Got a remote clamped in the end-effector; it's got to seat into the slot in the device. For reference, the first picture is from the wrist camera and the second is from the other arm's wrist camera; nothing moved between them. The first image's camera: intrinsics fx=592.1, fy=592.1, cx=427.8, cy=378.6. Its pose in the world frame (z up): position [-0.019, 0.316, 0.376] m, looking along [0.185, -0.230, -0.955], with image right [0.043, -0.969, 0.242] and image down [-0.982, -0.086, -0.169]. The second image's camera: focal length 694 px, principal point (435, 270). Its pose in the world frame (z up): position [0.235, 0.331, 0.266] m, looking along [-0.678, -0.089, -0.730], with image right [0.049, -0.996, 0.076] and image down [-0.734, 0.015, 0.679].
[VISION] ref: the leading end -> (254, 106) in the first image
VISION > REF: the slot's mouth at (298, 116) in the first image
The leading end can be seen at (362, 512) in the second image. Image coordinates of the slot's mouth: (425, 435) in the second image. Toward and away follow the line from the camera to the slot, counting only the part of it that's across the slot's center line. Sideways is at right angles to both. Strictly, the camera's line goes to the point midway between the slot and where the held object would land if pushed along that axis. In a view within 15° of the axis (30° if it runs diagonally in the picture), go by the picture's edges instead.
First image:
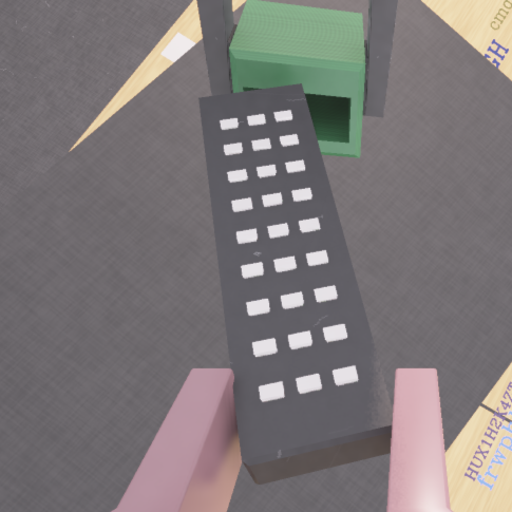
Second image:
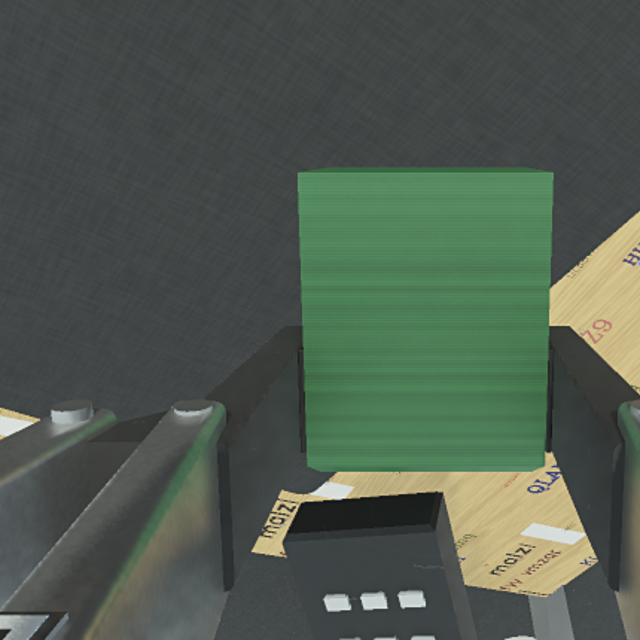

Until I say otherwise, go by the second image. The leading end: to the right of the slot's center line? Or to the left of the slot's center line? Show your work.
Leading end at (362, 512), slot at (425, 435)
Gap along the axis ≈ 13.4 mm
Pushed straight in, it lands at (361, 451)
Its miss has a component of 64.4 px to the left
Scale that way ≈ 4.83 px/mm
Offset = 64.4 / 4.83 = 13.3 mm
Answer: left
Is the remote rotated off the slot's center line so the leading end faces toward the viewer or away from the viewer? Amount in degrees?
8° toward
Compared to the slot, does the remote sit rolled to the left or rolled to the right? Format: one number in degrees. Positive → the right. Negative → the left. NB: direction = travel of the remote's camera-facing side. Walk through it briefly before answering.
Across its leading end, its midline runs from (294, 517) to (433, 507)
Matched to the slot, that would run from (292, 525) to (433, 499)
So it's rolled about 9° to the left
Answer: -9
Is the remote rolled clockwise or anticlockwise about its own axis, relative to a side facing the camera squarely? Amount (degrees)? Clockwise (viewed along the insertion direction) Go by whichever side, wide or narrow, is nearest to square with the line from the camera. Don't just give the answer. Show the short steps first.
Across its leading end, its midline runs from (294, 517) to (433, 507)
Square to the camera, that would run from (291, 537) to (431, 488)
So it's rolled about 24° anticlockwise
Answer: 24° anticlockwise
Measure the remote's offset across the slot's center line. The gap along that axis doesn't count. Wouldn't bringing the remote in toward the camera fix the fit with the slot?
No
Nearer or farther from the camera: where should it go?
farther
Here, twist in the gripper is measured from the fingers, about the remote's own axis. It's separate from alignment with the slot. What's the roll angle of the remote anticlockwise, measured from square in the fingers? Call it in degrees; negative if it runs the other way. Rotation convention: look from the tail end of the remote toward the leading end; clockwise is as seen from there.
-1
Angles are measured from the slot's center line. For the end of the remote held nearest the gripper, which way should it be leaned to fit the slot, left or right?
left
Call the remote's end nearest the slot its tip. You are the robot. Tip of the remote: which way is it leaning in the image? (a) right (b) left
b
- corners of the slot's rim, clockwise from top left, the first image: (242, 86), (351, 97), (349, 143), (246, 133)
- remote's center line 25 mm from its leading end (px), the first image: (264, 154)
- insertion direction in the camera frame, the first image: [-0.10, -0.73, 0.68]
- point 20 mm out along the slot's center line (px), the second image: (425, 522)
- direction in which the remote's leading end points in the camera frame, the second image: [-0.20, -0.93, -0.32]
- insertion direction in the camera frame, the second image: [0.00, -0.99, -0.17]
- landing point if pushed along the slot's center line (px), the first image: (258, 89)
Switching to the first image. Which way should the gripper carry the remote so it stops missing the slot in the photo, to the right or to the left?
It should carry it to the right.
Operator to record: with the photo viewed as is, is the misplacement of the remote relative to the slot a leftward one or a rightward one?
Leftward
